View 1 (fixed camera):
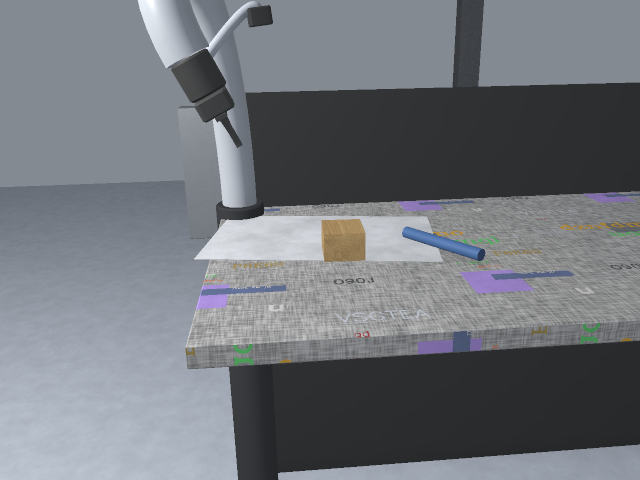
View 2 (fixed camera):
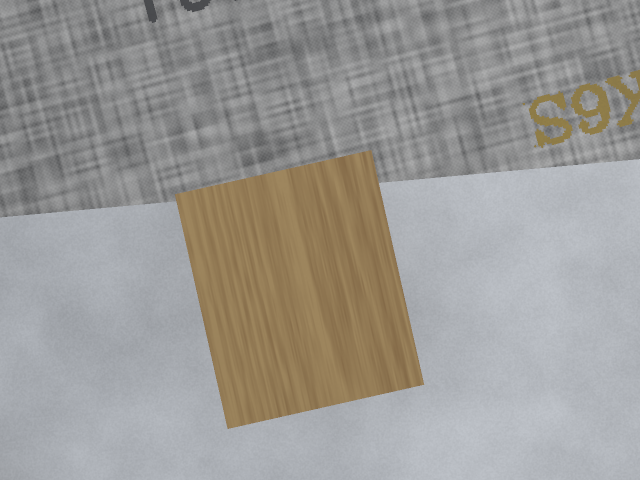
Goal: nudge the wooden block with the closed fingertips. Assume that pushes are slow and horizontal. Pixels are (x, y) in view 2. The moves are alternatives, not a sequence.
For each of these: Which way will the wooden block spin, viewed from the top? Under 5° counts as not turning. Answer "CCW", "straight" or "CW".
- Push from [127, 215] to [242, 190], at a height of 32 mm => CW
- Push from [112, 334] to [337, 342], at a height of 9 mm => CCW
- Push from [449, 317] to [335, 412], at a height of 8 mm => CW
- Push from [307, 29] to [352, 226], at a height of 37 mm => CW
